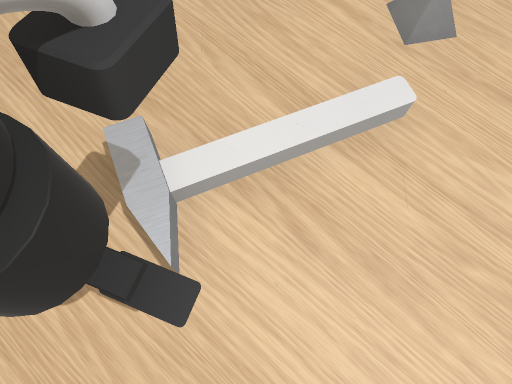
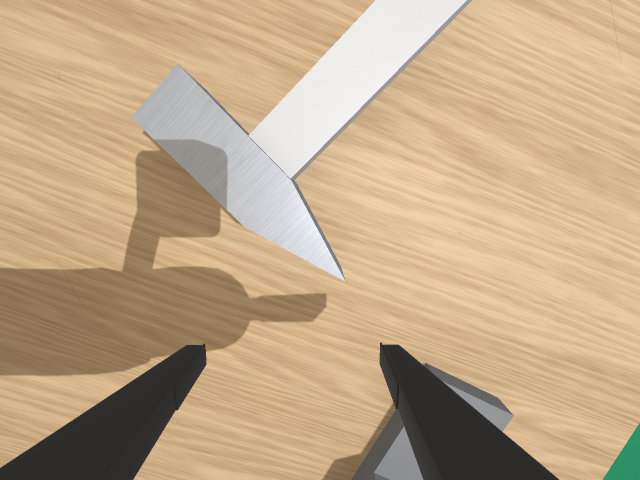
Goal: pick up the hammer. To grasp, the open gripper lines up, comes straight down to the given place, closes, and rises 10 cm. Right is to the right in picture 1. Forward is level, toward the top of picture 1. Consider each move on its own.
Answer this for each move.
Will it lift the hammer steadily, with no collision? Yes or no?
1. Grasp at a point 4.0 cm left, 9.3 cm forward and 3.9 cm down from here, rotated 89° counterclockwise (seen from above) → No
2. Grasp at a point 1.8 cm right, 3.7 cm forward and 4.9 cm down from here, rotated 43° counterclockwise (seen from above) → No
